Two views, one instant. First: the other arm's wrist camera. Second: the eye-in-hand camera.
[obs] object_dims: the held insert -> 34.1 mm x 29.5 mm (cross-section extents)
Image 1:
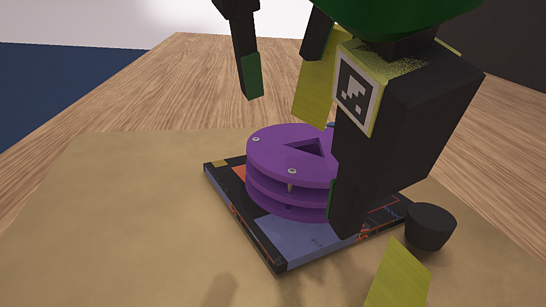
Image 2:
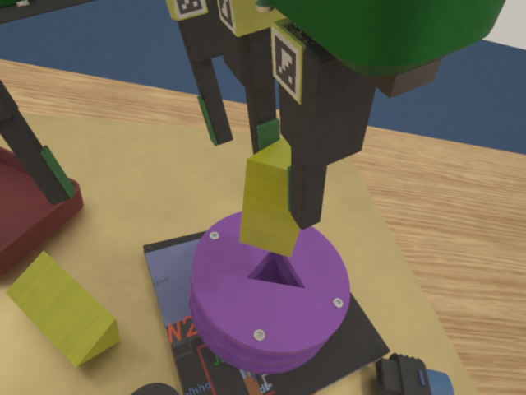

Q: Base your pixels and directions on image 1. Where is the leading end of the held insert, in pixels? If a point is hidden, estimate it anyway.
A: [313, 119]
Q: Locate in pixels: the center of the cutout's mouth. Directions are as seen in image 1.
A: [308, 146]
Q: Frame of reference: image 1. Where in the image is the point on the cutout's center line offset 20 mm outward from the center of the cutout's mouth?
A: [311, 125]
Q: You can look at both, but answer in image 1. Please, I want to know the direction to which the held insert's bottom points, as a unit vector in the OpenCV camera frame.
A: [-0.17, 0.82, 0.55]
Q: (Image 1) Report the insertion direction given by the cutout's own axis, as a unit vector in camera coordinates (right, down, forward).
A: [-0.06, 0.88, 0.48]
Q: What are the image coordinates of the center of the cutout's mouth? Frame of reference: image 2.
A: [276, 268]
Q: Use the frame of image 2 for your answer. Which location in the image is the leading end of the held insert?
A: [268, 237]
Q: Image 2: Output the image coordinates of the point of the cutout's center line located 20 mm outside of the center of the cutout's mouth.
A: [283, 252]
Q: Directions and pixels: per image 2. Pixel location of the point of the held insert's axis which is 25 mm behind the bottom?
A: [273, 214]
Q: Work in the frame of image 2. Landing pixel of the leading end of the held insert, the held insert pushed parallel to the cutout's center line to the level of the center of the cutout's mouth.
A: [259, 263]
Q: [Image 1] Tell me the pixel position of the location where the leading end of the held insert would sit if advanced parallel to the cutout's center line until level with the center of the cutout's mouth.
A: [308, 152]
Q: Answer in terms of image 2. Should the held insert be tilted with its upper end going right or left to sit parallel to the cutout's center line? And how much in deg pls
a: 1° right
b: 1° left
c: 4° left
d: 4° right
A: d
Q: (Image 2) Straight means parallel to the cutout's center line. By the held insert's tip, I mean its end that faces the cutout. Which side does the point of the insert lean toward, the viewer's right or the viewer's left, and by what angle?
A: The viewer's right, 4°
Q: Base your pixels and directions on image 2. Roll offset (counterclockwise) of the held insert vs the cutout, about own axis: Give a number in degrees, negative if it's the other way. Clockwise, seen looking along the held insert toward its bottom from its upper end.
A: -11
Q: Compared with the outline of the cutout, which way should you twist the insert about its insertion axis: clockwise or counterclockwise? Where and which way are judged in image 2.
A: Twist it counterclockwise.
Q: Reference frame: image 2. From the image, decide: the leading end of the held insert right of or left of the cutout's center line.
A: left
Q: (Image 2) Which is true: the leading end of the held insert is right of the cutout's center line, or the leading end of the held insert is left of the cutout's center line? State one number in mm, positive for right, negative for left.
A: -12.9
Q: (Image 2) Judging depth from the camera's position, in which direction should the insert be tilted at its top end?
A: Away from the camera's position
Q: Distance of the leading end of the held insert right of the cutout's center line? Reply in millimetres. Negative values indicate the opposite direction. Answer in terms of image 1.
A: +0.9
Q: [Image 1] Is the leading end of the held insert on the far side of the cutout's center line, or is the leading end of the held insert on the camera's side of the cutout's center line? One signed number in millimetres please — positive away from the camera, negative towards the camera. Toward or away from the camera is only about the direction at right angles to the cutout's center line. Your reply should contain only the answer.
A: -13.1
